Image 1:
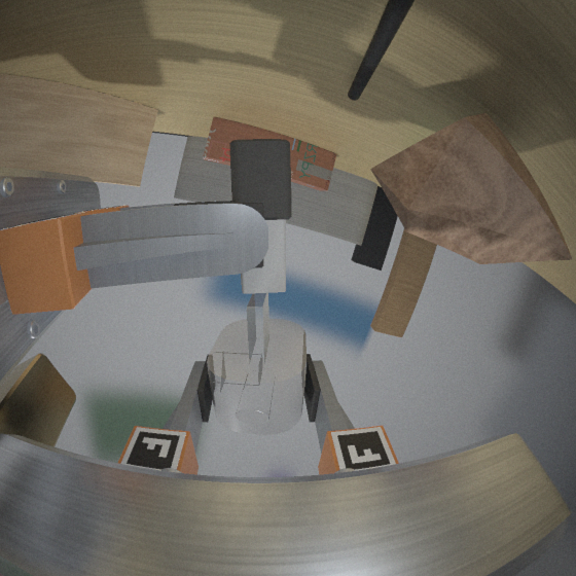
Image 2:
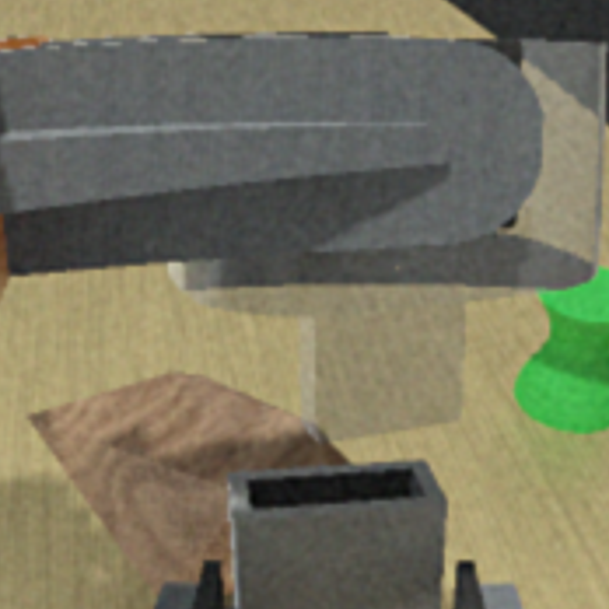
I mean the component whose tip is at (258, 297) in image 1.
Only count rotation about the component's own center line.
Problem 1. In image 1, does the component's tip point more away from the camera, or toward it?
toward

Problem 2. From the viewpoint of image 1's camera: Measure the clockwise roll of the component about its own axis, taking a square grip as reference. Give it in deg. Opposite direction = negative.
+7.6
